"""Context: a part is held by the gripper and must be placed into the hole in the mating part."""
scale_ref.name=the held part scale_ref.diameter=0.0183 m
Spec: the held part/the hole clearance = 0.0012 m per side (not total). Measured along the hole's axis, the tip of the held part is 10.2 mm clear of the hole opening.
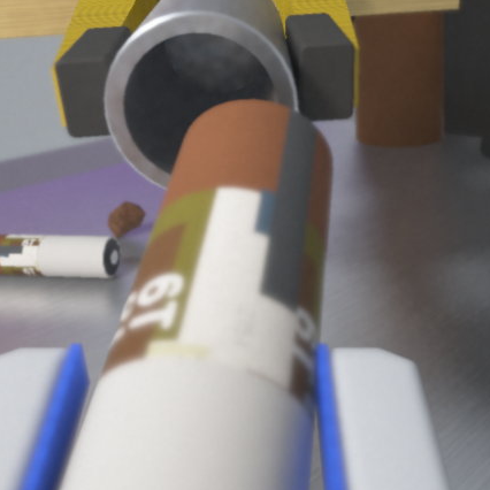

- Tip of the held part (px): x=257, y=161

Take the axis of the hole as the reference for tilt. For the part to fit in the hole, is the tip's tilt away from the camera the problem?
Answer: No

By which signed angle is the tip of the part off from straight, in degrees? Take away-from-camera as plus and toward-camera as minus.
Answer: -17.8°
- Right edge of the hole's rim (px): x=277, y=120

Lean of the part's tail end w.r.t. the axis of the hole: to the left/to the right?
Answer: Left
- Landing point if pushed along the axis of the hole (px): x=257, y=132

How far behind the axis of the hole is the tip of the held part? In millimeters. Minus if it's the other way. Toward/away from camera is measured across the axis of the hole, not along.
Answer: 2.0

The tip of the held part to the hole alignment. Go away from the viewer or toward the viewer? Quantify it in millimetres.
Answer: 2.0 mm toward

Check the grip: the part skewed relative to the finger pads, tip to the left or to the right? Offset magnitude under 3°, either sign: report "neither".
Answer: Right
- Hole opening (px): x=200, y=111
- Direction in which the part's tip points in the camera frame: [0.14, -0.69, 0.71]
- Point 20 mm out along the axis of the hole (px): x=186, y=171
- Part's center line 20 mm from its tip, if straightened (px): x=258, y=244
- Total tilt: 18.7°
